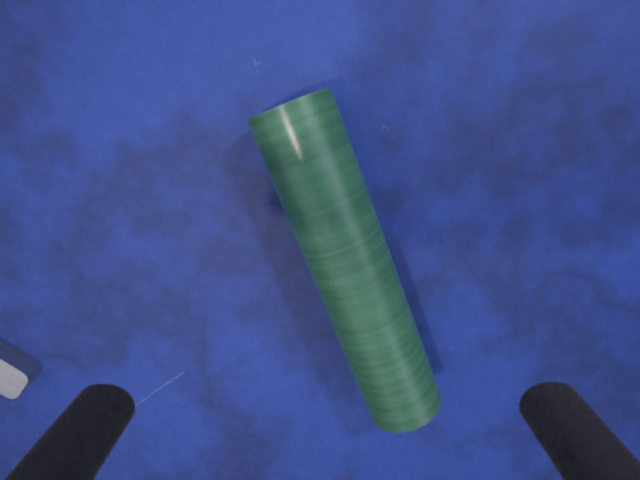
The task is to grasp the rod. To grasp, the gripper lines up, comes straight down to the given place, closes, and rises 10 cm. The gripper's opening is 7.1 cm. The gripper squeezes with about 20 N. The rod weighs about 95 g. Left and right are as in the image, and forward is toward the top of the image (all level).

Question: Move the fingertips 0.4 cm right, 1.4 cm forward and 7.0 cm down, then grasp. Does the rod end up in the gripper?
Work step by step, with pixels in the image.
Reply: Open fingertips: (231, 231) and (442, 229)
Their height above the table: 3.5 cm
Way in: clear.
Between the pads: nothing. They close 0.4 cm short of it.
Answer: No.

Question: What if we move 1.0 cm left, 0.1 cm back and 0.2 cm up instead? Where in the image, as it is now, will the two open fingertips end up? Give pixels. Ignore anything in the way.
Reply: (81, 412) and (468, 411)
